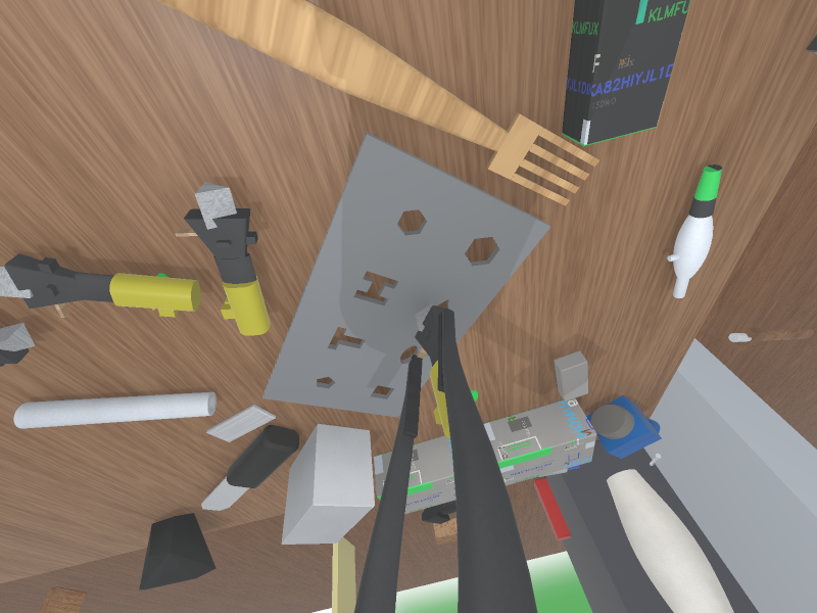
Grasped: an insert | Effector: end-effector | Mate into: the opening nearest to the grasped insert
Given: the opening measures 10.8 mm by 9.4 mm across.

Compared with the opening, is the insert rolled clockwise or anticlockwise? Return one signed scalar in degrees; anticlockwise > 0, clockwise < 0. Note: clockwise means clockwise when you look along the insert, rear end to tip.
3
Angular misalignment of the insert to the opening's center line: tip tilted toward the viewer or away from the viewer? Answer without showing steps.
Away
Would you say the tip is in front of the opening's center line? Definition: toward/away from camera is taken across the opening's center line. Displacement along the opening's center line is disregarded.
Yes
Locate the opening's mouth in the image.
(441, 309)
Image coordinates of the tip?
(427, 312)
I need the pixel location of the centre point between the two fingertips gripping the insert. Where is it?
(430, 337)
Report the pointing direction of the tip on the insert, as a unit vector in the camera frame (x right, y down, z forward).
[-0.14, -0.58, 0.81]
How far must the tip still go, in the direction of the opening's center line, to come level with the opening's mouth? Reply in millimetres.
2 mm
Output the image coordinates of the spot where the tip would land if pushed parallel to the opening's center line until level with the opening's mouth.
(426, 309)
